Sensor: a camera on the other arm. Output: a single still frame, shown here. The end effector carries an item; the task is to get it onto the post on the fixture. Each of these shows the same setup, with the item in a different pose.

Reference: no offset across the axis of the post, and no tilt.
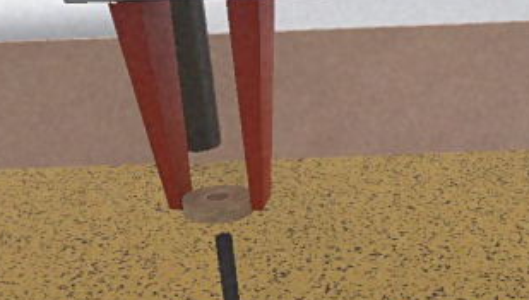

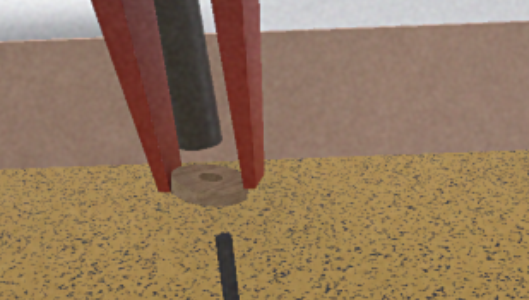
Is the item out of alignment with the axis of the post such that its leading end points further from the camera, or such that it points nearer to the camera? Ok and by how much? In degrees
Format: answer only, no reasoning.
3° further
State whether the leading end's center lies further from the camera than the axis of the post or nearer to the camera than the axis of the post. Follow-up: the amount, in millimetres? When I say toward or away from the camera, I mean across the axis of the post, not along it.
7.8 mm nearer

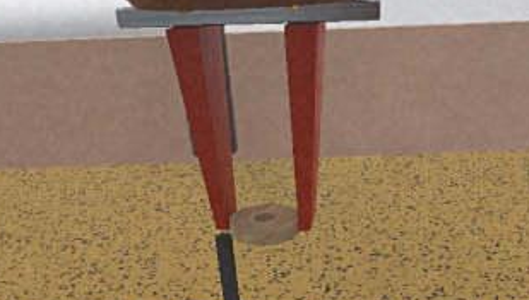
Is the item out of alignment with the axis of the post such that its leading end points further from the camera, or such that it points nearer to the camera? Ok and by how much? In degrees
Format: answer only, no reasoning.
1° further
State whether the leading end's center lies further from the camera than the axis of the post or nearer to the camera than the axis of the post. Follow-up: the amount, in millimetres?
5.7 mm nearer

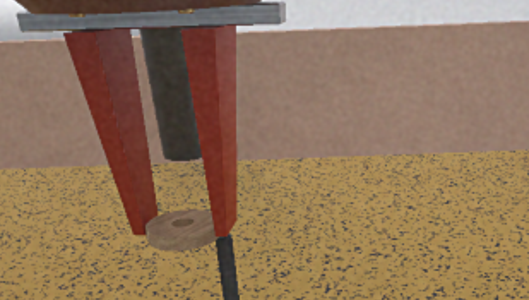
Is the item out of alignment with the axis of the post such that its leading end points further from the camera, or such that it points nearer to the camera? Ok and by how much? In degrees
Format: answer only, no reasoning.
0°
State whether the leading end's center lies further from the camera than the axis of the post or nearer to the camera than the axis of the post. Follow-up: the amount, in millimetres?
3.3 mm nearer

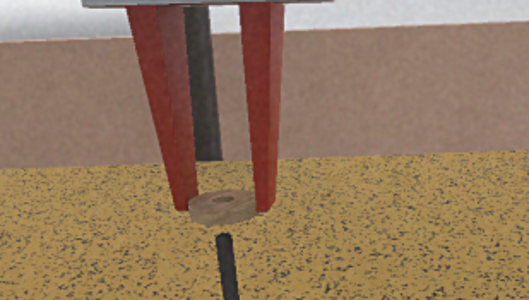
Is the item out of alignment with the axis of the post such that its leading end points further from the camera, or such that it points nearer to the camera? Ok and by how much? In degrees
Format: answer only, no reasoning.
3° nearer
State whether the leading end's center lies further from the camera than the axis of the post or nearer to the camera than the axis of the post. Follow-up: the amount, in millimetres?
1.6 mm further

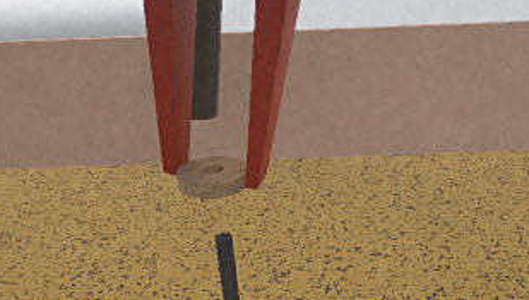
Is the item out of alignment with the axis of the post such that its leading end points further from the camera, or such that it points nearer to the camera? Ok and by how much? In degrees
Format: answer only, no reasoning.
5° further
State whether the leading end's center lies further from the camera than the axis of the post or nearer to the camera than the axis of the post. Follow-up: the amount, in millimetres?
3.5 mm further

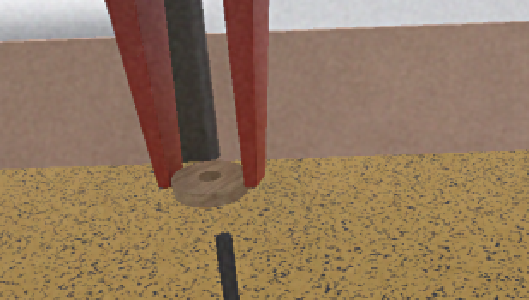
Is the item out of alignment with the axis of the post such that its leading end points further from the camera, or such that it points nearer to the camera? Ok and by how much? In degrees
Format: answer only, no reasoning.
7° further
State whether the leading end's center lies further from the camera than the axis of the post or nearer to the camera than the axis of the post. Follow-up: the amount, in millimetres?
6.6 mm nearer

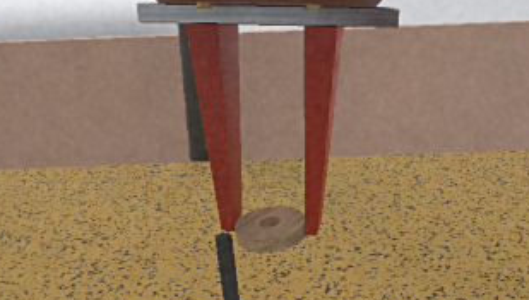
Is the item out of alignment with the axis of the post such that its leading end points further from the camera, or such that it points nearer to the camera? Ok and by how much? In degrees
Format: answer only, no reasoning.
4° further
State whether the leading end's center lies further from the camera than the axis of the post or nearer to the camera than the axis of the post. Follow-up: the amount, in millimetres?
8.3 mm nearer
